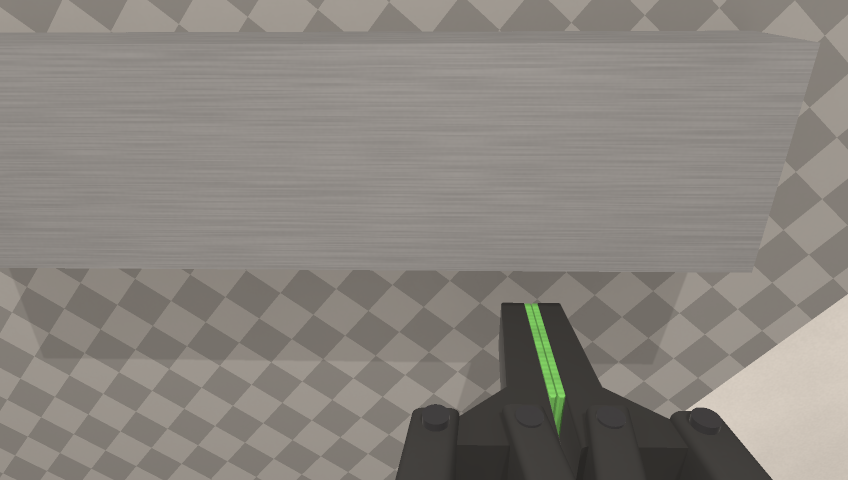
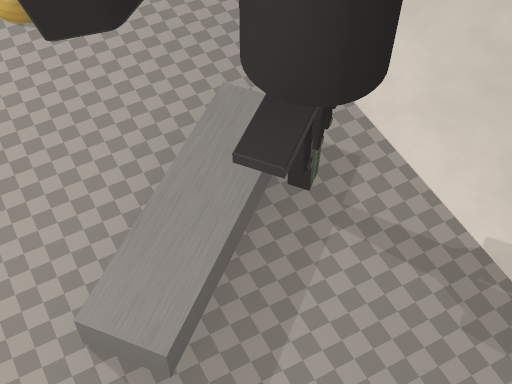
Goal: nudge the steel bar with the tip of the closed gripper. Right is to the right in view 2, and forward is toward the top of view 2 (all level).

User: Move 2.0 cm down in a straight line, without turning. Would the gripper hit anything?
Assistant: Yes.
